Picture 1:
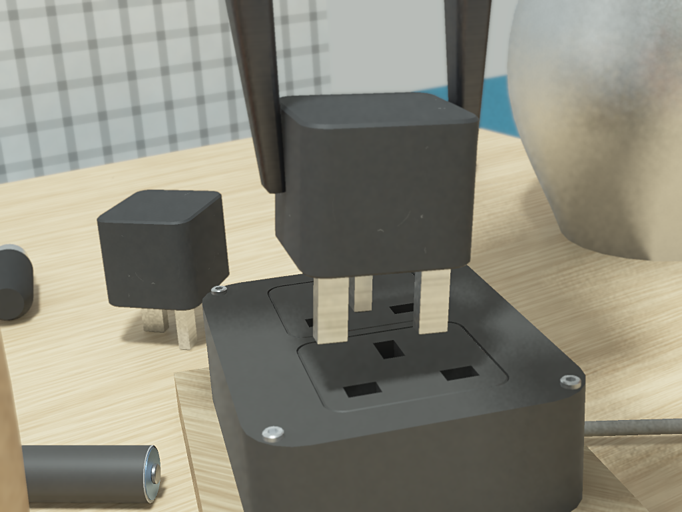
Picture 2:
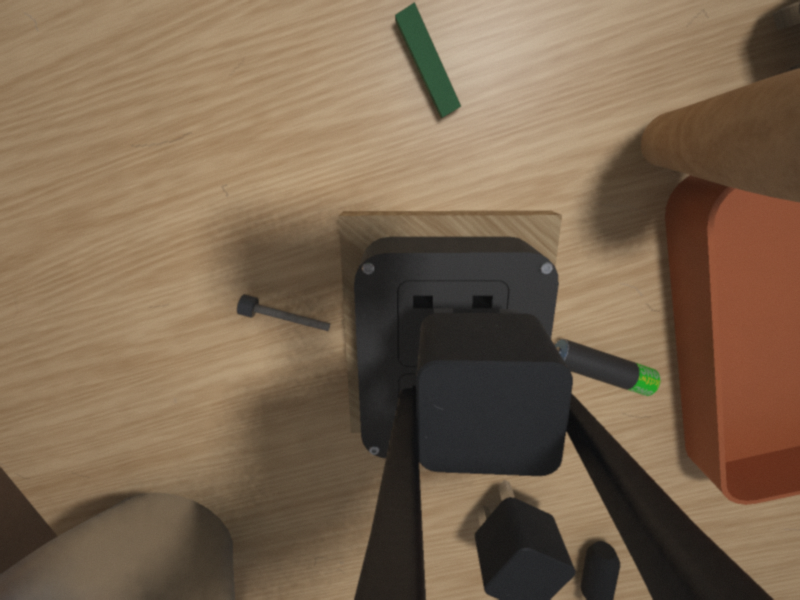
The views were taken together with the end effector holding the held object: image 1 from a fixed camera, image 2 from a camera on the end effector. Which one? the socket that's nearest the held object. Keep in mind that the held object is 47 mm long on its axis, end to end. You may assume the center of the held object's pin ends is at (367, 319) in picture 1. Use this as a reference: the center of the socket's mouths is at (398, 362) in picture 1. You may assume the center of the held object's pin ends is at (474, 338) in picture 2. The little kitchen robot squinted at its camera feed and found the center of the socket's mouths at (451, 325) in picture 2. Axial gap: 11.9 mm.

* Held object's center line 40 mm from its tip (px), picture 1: (372, 139)
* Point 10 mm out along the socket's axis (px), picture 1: (396, 322)
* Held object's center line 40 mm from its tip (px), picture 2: (487, 406)
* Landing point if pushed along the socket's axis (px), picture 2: (469, 324)
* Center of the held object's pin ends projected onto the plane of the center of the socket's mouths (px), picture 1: (370, 367)

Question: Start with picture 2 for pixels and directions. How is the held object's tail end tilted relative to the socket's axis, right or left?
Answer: Left

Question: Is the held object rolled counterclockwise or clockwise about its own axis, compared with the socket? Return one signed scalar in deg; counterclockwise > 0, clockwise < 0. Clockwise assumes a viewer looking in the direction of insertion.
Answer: 1

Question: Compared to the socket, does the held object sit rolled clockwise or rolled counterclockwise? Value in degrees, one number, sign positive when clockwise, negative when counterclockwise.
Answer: -1
